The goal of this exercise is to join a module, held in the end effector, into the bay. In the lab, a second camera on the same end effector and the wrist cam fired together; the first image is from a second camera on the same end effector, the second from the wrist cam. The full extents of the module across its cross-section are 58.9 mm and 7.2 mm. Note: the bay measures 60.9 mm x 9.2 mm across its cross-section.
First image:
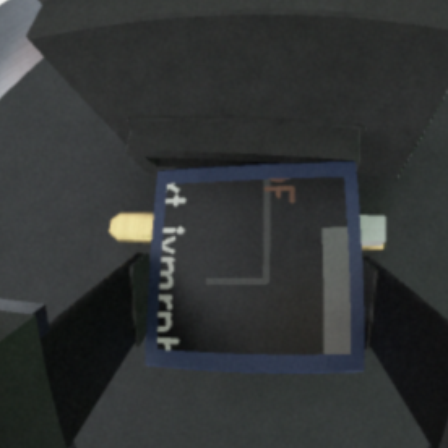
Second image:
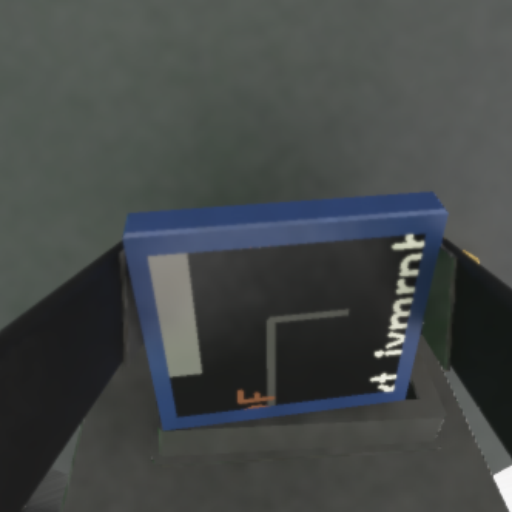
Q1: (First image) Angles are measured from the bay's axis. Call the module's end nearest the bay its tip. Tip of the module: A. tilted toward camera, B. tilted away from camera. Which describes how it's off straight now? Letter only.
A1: B
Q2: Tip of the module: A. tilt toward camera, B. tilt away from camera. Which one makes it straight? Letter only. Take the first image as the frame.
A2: A
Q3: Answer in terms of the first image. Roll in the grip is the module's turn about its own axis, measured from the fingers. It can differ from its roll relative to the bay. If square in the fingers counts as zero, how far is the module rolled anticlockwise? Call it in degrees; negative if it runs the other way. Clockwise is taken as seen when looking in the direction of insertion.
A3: 9
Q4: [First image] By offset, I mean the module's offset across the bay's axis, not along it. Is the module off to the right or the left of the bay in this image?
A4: The right
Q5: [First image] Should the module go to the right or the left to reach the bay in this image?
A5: The left
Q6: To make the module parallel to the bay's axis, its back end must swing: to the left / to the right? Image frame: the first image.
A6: left
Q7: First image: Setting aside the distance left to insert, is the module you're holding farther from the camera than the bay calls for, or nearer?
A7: Nearer
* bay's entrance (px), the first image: (240, 167)
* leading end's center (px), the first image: (254, 168)
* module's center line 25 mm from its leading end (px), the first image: (253, 251)
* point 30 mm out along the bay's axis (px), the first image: (228, 259)
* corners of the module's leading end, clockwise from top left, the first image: (160, 170), (353, 161), (351, 169), (167, 177)
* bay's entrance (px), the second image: (303, 387)
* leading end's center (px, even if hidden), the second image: (285, 403)
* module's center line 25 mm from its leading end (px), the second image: (287, 334)
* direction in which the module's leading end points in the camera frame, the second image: [-0.01, 0.84, 0.55]
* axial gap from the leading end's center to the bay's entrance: 3.1 mm
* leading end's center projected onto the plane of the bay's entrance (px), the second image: (284, 410)
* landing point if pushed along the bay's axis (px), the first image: (256, 159)
